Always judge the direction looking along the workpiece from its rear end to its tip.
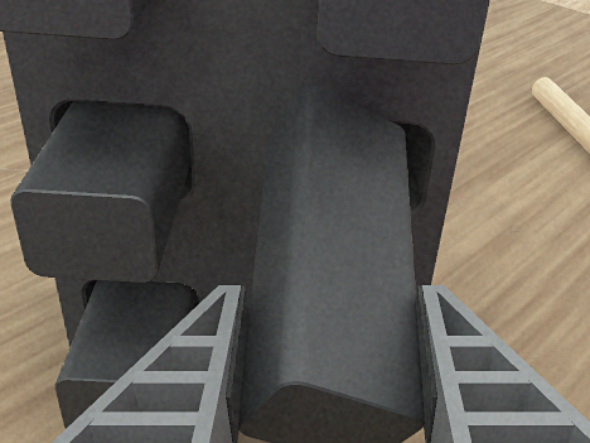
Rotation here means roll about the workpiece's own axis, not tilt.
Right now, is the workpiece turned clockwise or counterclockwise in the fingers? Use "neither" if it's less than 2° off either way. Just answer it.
Clockwise
